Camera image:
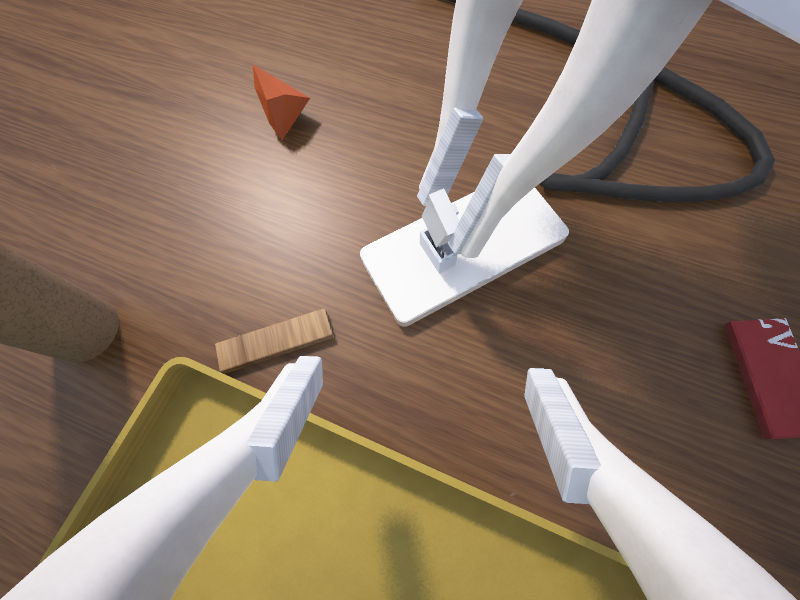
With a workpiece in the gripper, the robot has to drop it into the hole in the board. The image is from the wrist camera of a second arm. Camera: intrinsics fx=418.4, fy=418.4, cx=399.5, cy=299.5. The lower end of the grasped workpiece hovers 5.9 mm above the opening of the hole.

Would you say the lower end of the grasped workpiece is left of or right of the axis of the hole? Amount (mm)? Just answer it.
Left, 1.8 mm
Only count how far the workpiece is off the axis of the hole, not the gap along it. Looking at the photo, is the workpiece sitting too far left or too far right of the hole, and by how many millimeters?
Too far left, 1.8 mm
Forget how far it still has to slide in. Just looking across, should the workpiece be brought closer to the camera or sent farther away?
closer
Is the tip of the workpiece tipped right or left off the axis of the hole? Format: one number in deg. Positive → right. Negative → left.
-9
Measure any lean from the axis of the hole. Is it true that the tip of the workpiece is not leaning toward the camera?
Yes
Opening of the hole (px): (438, 242)
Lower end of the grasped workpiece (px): (434, 229)
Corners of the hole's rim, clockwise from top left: (423, 232), (435, 226), (453, 252), (441, 258)
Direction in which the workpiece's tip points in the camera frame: [-0.09, 0.10, 0.99]
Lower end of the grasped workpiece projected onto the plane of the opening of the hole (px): (434, 237)
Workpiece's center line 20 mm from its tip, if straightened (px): (436, 197)
